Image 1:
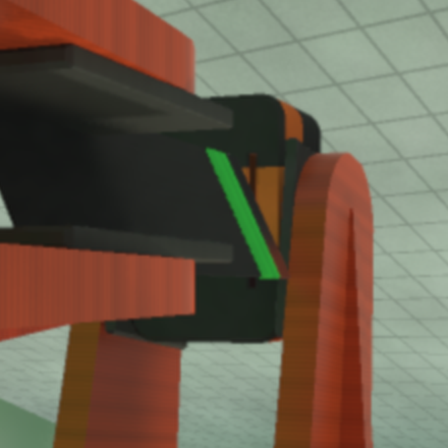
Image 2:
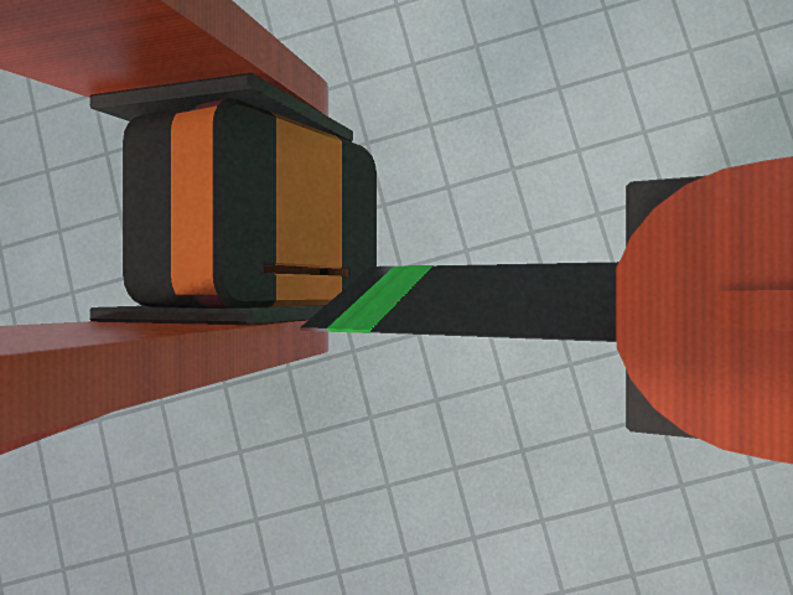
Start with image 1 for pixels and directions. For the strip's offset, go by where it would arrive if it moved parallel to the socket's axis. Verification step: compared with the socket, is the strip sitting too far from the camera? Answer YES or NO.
NO
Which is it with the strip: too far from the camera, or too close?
Too close to the camera, 3.3 mm.
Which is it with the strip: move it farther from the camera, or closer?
Move it farther from the camera, 3.3 mm.
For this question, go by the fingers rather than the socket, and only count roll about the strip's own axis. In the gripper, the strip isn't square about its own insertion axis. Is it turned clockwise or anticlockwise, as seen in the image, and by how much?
anticlockwise, 26°
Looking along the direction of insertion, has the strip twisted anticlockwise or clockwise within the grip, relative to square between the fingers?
anticlockwise
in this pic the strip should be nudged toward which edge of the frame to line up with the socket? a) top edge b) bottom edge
b
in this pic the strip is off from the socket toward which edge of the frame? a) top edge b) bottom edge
a
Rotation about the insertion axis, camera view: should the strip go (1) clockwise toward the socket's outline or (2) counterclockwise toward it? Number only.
1
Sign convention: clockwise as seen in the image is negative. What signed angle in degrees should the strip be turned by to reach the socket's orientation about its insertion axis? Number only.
-26
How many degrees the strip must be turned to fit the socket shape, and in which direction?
26° clockwise
